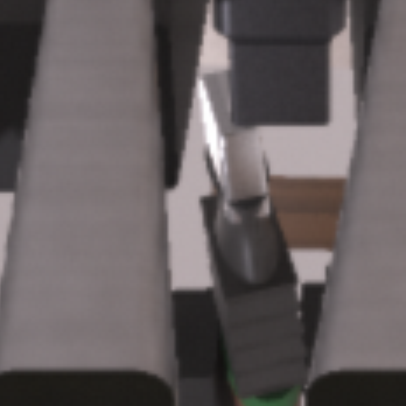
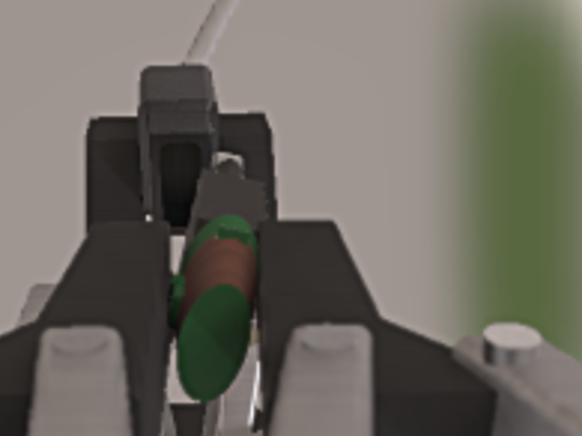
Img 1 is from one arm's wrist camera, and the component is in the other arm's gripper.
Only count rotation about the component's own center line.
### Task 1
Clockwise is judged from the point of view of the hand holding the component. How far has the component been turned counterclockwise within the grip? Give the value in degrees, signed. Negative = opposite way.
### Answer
-14
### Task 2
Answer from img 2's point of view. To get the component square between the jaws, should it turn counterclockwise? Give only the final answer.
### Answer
yes
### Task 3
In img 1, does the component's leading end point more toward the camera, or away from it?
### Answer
toward
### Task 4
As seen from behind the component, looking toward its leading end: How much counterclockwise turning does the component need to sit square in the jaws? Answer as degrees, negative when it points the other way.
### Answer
14
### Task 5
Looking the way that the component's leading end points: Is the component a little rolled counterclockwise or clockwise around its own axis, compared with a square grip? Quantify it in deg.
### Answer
clockwise, 14°
